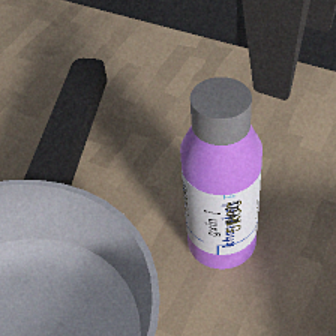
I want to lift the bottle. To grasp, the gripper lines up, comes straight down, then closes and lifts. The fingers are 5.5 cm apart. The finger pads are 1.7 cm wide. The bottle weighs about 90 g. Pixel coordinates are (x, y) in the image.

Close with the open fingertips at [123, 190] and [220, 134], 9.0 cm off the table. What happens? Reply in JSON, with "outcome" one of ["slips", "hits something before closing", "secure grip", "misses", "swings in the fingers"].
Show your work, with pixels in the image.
Way in: a finger hits the bottle at [211, 91].
Answer: {"outcome": "hits something before closing"}
